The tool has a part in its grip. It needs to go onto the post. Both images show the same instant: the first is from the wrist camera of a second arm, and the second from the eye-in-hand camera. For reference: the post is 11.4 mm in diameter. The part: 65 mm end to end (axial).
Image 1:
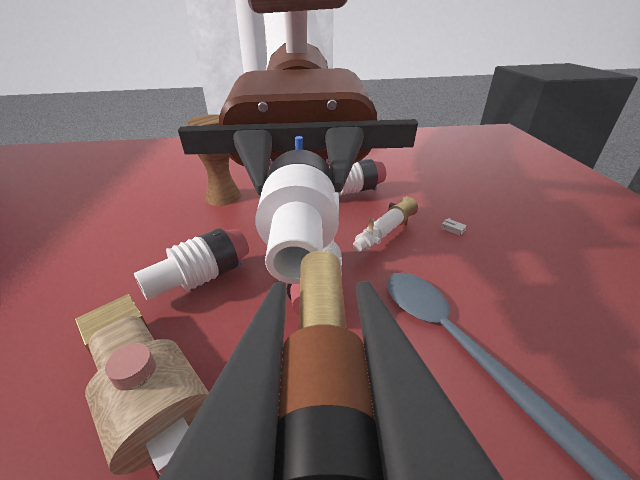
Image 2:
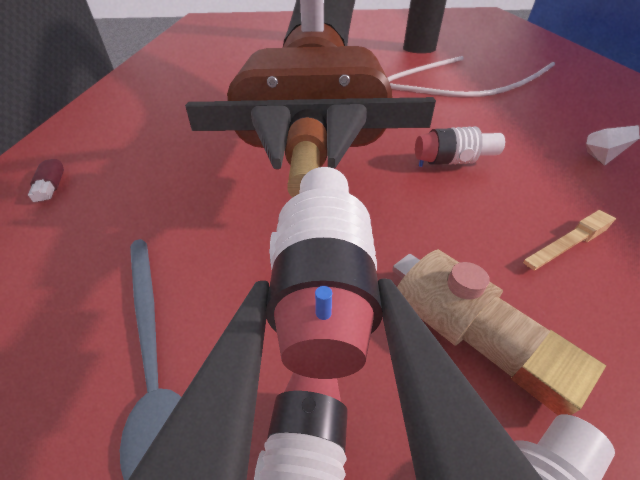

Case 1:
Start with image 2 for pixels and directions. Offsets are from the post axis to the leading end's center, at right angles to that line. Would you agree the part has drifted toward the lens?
Yes
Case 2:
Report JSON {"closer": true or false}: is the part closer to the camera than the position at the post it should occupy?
{"closer": true}
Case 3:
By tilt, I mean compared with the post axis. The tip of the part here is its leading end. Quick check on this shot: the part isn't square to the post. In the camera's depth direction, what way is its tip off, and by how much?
Toward the camera, 3°
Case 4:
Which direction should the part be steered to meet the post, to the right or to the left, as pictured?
It should be steered to the left.
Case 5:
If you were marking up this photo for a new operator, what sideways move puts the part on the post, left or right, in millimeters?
Left, 7.5 mm
